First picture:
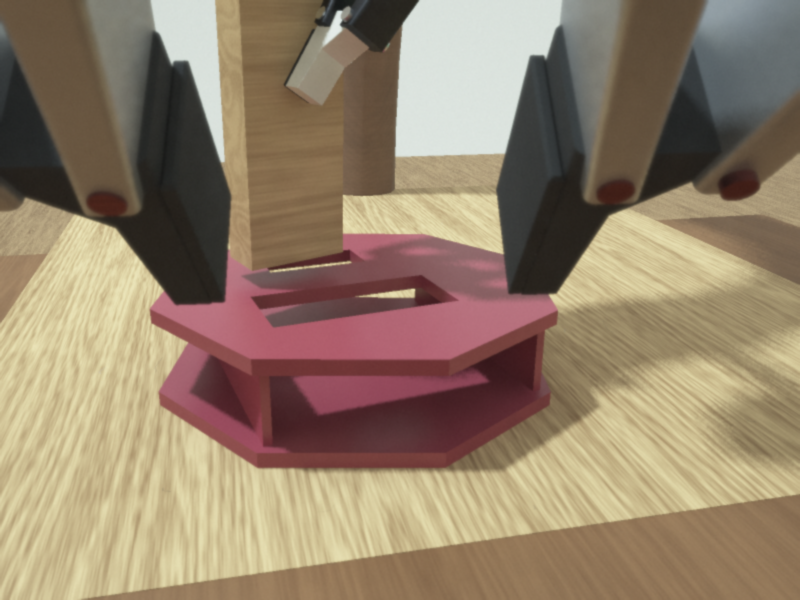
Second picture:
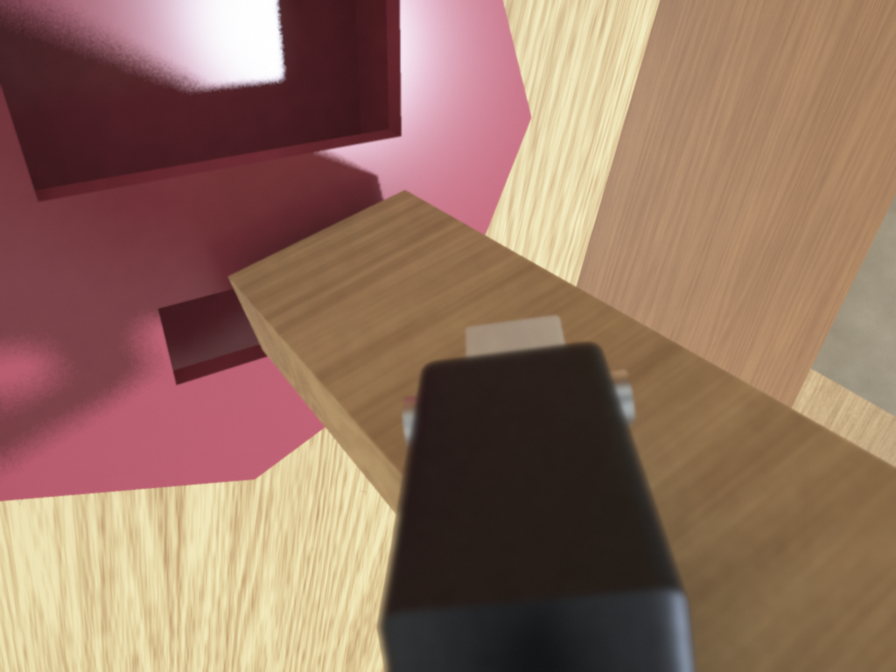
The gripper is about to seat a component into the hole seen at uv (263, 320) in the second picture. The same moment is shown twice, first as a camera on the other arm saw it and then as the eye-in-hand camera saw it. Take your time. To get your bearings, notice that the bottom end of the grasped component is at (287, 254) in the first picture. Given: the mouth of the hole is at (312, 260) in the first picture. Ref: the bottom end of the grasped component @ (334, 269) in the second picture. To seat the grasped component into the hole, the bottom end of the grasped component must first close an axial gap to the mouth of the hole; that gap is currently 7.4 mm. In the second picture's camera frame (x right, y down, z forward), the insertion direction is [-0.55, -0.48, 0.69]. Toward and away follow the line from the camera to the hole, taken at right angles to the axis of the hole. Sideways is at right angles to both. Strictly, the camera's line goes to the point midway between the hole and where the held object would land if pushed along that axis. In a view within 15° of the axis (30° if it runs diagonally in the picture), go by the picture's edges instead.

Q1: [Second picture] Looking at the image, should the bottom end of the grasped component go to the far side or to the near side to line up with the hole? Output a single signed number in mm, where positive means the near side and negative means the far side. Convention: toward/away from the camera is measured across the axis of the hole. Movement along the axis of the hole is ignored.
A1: -3.5

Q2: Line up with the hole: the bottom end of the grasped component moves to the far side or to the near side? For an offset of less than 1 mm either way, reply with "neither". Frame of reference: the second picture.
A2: far side

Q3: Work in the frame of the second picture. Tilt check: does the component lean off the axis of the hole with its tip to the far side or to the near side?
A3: far side

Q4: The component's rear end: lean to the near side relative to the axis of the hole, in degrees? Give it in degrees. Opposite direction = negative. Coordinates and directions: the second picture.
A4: +3

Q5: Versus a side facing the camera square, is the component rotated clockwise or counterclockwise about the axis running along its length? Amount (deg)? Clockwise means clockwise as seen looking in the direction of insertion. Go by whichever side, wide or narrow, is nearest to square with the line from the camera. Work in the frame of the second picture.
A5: 26° clockwise

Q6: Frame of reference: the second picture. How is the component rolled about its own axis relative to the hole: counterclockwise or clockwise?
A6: counterclockwise

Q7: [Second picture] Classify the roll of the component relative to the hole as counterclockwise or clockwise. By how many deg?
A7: 13° counterclockwise

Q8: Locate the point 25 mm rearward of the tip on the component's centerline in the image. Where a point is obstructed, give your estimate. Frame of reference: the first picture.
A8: (285, 191)

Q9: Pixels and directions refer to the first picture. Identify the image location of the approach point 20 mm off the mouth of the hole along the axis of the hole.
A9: (310, 212)

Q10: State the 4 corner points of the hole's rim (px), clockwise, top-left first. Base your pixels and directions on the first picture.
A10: (259, 259), (349, 249), (365, 261), (270, 272)

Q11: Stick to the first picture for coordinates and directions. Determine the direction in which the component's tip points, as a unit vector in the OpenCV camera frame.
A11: [-0.03, 0.92, 0.39]

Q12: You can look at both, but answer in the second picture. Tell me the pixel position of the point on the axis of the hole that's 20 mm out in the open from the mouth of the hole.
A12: (302, 369)

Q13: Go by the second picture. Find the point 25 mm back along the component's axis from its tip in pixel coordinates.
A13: (396, 321)

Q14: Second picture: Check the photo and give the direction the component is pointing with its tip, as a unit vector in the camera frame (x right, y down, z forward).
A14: [-0.55, -0.43, 0.71]

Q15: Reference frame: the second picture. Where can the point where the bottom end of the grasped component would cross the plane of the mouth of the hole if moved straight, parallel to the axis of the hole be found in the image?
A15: (318, 254)

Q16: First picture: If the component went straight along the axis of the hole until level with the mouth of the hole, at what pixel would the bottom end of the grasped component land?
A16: (288, 272)

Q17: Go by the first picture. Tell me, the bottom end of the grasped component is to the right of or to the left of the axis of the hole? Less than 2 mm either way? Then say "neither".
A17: left
